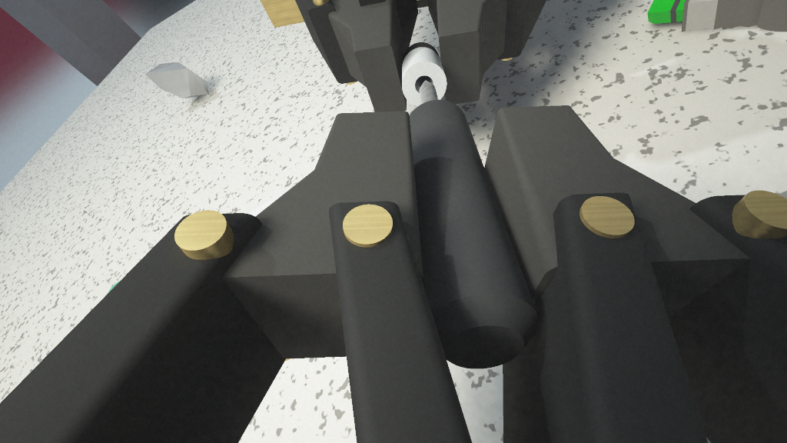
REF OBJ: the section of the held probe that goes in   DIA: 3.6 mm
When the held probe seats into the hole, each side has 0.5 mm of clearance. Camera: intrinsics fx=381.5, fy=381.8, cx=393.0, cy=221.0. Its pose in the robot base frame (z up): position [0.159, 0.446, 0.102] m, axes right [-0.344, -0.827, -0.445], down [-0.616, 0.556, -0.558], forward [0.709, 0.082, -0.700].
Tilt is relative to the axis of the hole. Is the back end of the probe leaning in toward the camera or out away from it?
away
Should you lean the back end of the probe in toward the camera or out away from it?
toward
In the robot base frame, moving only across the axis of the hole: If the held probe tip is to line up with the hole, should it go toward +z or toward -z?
-z
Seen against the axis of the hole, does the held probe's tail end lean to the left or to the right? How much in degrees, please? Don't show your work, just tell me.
1 deg right
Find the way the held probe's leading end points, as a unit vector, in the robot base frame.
[0.94, -0.28, -0.16]
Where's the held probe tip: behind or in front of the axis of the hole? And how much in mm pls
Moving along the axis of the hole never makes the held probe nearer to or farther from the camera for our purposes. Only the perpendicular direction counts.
2.5 mm in front
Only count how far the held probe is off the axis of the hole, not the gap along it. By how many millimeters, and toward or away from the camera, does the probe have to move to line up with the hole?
2.5 mm away from the camera.
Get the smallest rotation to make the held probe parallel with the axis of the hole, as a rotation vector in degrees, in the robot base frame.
[2, 5, 0]
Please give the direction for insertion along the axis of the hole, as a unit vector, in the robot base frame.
[0.93, -0.27, -0.26]
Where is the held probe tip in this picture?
(425, 81)
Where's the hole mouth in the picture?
(424, 85)
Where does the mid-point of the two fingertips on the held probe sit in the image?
(445, 172)
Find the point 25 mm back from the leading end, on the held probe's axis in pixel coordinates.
(436, 131)
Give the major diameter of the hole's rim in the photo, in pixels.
19
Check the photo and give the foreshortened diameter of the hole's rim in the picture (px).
18
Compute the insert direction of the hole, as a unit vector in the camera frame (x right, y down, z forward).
[0.02, -0.58, 0.81]
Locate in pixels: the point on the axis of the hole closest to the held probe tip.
(425, 92)
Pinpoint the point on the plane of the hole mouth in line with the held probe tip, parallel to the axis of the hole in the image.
(424, 74)
